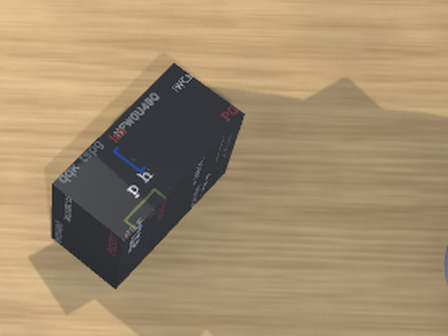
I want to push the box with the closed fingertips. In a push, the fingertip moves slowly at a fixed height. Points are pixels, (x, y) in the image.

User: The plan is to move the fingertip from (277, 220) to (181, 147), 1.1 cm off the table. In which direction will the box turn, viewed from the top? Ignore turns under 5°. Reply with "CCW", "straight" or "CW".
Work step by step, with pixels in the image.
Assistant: In the image, it goes mostly left.
The center of mass is at (144, 177). Projected to the push's height, it's at (140, 195).
The push's line passes above the center of mass.
Pushing left, above the center of mass, turns it counterclockwise.
Answer: CCW
